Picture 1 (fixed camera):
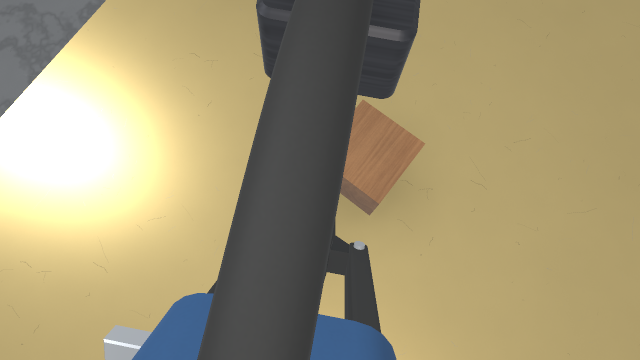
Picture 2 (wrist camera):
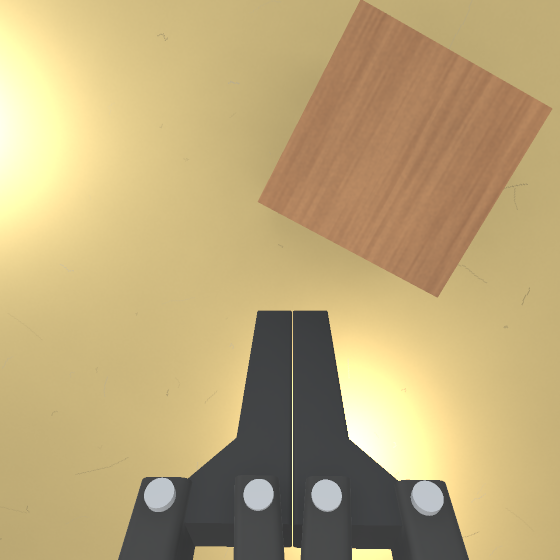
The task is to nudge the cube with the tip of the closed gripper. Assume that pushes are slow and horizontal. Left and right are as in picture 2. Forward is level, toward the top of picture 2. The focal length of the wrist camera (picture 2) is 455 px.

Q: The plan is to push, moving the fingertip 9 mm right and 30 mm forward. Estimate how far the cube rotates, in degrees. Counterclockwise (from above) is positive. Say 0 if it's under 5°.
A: -9

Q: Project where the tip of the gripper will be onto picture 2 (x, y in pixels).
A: [334, 190]

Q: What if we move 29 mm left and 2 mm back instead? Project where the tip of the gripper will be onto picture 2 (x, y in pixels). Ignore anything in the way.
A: [164, 333]

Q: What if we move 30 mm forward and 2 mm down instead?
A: [293, 191]
